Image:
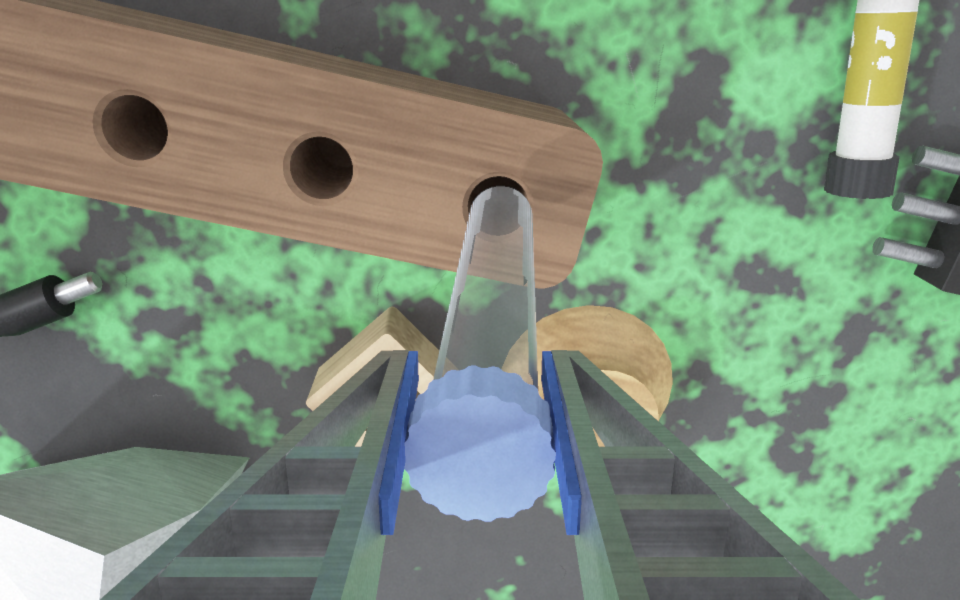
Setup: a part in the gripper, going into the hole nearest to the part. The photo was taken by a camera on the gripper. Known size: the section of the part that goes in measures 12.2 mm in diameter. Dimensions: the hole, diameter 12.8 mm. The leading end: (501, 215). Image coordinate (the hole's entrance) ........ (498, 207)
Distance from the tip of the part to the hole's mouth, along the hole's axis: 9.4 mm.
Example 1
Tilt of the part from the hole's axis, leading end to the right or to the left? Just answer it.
Right
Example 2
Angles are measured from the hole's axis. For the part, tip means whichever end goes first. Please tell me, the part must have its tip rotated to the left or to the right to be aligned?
To the left.
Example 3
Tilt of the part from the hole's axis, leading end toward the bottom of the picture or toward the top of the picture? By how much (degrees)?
Up, 3°
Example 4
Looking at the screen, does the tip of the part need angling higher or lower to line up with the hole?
Lower
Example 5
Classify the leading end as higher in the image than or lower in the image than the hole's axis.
Higher
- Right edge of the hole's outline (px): (529, 207)
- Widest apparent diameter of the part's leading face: 56 px
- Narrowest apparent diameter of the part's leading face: 53 px
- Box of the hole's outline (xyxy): [467, 177, 529, 237]
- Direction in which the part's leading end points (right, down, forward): [0.05, -0.41, 0.91]
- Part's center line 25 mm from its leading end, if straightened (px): (510, 254)
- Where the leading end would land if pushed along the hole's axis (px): (498, 203)
